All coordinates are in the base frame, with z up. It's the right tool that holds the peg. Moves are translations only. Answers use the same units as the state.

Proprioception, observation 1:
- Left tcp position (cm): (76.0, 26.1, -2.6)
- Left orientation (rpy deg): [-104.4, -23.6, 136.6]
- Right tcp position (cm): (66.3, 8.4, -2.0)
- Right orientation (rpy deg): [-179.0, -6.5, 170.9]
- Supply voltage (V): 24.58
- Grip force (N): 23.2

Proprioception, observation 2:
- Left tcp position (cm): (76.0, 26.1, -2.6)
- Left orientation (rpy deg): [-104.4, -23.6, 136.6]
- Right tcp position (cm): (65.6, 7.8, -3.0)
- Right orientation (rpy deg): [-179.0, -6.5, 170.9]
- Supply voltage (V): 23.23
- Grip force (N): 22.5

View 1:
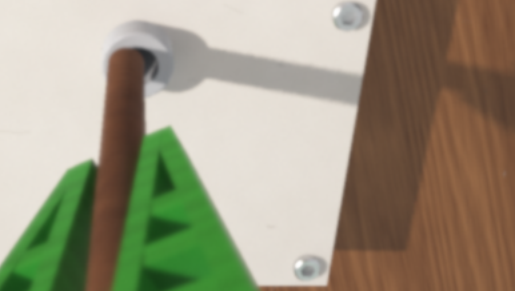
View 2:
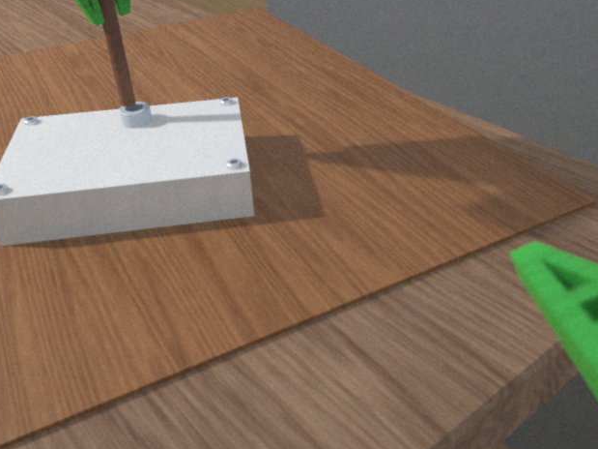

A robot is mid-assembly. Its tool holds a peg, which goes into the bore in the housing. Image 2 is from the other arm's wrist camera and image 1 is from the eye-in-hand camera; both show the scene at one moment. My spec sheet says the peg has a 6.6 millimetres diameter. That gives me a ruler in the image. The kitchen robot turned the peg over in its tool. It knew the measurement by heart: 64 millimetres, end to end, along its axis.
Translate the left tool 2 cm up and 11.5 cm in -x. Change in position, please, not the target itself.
(-11.5, 0.0, 2.0)
